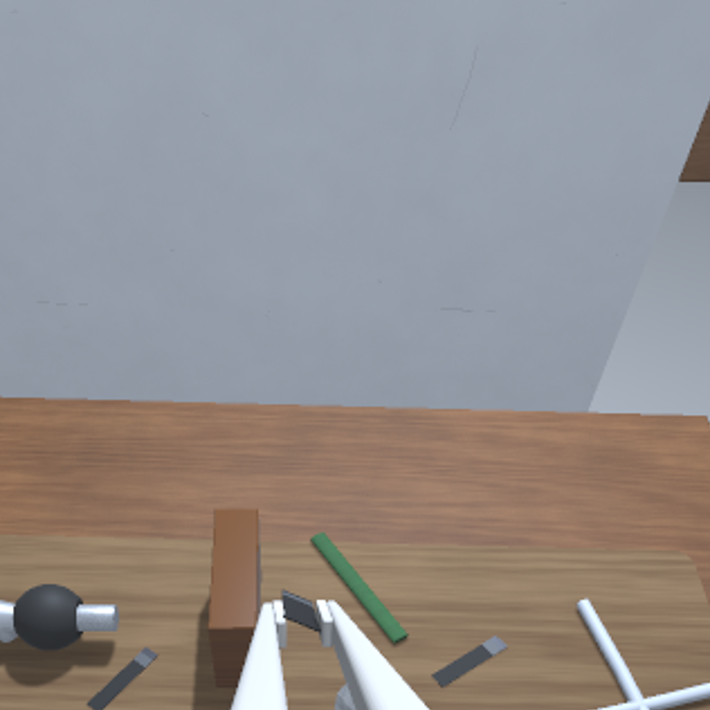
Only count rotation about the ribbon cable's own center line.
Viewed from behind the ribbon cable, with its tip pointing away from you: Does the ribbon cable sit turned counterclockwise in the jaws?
No
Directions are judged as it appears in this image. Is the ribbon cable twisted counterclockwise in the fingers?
No
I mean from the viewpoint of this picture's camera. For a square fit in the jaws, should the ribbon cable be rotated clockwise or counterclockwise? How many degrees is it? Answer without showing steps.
24 degrees counterclockwise
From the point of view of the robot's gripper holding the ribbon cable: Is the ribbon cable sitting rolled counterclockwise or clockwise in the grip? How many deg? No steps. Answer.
24 degrees clockwise
